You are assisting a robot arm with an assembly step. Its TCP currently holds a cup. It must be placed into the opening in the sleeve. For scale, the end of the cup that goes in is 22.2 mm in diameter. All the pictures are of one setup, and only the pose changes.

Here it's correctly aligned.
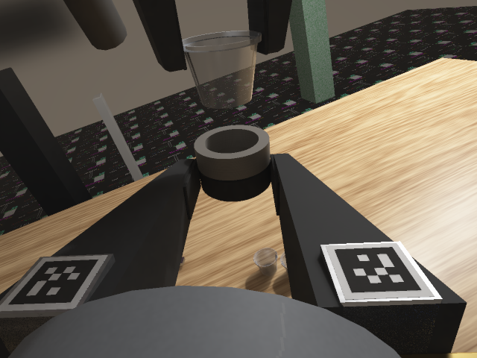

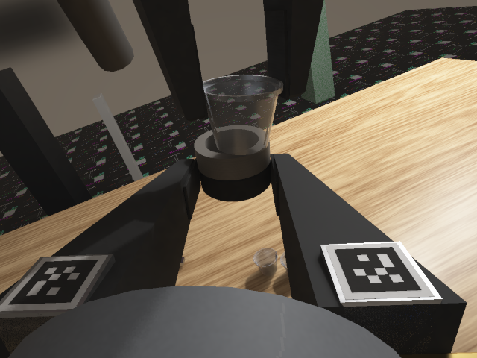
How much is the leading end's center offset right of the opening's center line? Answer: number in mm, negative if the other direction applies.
4.6
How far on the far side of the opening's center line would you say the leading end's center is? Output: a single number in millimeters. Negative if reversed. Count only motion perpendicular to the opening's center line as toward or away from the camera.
-14.0

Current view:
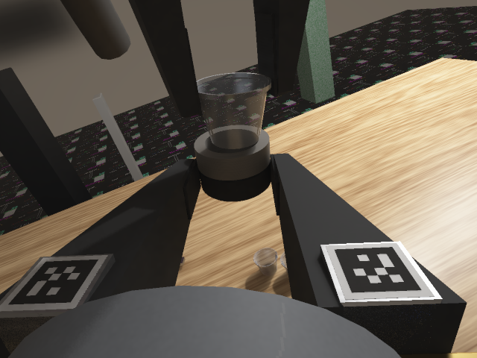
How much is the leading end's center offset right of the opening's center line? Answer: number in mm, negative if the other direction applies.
2.0
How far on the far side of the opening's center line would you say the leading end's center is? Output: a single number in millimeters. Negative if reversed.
-4.5

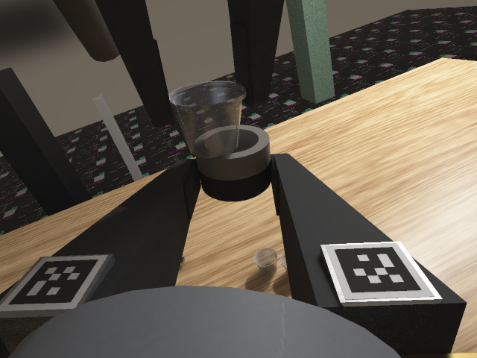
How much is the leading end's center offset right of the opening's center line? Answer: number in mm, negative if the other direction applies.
-8.6
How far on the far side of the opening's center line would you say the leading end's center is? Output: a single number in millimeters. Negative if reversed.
-4.6

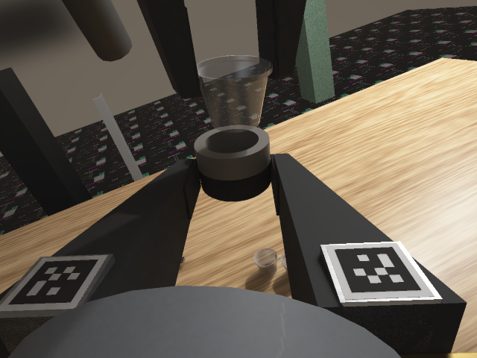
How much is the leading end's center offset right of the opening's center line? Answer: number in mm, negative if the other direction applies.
3.0
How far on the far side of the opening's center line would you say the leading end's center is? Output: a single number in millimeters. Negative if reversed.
1.1

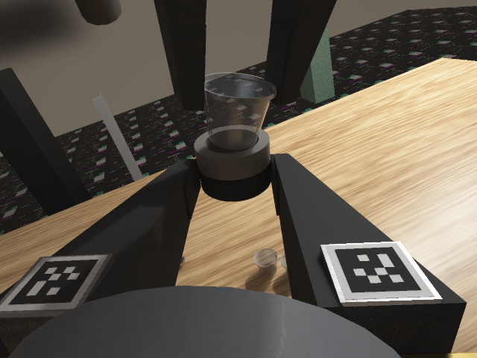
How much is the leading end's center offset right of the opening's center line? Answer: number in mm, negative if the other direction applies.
0.7
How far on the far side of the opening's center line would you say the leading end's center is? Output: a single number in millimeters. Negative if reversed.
-2.3

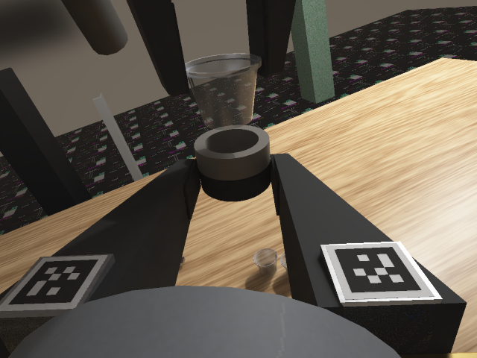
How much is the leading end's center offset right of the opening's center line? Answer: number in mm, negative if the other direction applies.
-0.5
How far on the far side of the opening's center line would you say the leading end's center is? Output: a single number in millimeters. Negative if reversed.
-0.2

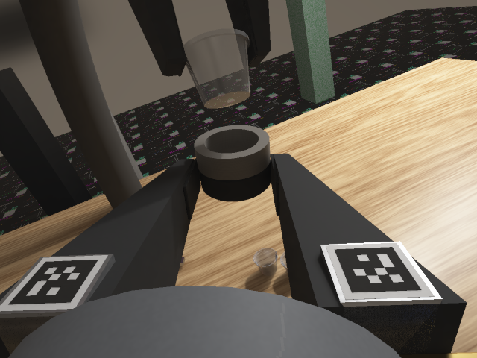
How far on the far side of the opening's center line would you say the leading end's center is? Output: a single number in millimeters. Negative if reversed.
7.4
